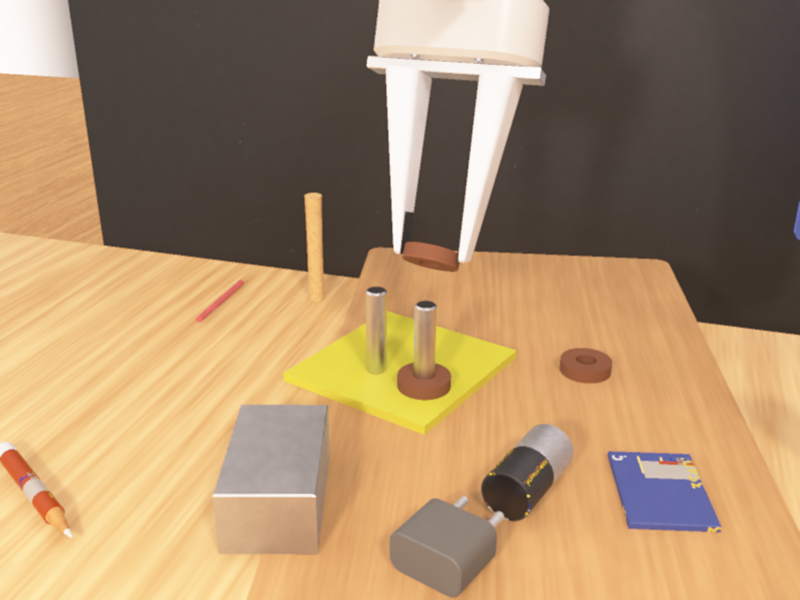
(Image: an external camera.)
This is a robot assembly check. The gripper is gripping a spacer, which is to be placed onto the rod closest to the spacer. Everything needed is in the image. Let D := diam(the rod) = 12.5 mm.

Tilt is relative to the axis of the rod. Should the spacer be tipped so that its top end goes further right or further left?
left
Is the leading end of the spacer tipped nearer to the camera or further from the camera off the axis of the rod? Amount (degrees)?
Nearer, 31°
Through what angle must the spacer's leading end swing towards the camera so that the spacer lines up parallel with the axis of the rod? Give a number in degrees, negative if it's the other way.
-31
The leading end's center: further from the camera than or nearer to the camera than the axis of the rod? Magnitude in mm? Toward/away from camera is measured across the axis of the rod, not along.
Nearer, 0.8 mm
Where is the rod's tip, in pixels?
(425, 304)
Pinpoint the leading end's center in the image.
(429, 264)
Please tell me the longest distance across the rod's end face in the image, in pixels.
19 px
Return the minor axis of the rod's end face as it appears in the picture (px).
8 px
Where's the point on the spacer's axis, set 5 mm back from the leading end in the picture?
(432, 255)
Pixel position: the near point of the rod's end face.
(425, 308)
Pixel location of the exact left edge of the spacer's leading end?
(402, 258)
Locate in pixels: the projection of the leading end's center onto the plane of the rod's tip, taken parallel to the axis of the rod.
(428, 305)
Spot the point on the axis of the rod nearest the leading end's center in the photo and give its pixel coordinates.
(426, 263)
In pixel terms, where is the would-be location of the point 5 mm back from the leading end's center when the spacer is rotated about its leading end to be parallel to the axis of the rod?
(430, 255)
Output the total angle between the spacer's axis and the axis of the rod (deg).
33°
